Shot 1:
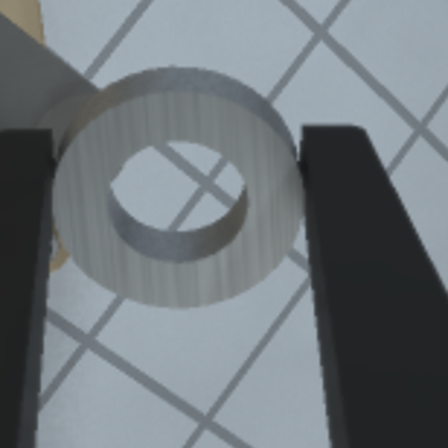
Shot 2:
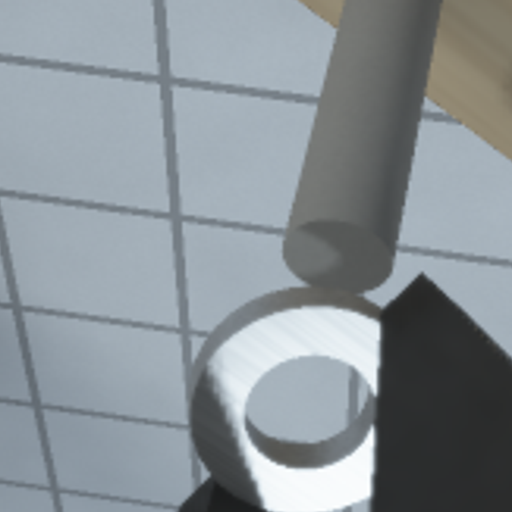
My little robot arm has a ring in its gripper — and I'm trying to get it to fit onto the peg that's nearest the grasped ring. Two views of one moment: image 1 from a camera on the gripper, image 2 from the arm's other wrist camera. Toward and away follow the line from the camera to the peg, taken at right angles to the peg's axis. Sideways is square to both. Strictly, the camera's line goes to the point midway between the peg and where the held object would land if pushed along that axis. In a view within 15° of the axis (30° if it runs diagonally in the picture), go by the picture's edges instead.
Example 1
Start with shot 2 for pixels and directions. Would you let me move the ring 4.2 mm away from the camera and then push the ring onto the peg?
No. That move goes the wrong way. Swing the ring's rear end 12° left and 27° away from the camera, pivoting on its leading end. Shift the ring 4.2 mm toward the camera. Then slide it straight on.
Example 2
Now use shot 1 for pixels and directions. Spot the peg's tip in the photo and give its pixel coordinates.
(80, 148)
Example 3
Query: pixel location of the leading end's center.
(177, 173)
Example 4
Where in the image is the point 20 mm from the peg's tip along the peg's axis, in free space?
(177, 234)
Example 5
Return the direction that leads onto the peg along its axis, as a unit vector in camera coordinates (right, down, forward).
[-0.47, -0.20, 0.86]
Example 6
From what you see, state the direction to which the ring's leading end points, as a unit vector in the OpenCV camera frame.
[0.01, -0.35, 0.94]
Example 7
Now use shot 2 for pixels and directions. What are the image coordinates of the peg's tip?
(337, 258)
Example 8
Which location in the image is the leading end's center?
(305, 388)
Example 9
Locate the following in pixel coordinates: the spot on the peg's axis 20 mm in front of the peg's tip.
(302, 418)
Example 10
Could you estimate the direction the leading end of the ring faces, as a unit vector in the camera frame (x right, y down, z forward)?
[-0.16, -0.38, 0.91]
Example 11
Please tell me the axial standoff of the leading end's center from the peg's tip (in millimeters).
13.7
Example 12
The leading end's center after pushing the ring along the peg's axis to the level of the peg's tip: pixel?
(328, 282)
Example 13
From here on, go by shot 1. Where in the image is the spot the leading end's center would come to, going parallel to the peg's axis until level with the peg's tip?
(111, 119)
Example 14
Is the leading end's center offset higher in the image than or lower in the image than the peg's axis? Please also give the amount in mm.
4.2 mm higher
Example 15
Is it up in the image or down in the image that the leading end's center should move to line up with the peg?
Down
